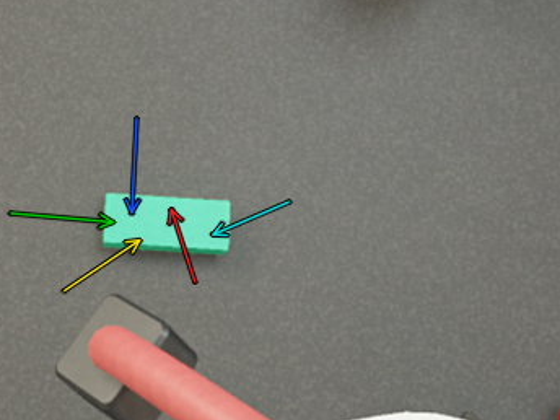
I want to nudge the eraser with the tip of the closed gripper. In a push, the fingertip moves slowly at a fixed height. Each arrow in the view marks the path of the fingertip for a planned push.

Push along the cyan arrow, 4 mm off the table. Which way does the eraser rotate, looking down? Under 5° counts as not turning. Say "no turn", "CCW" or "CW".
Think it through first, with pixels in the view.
The push goes from (289, 201) to (213, 234).
In the view, it goes mostly left.
The center of mass is at (165, 224).
The push's line passes below the center of mass.
Pushing left, below the center of mass, turns it clockwise.
Answer: CW
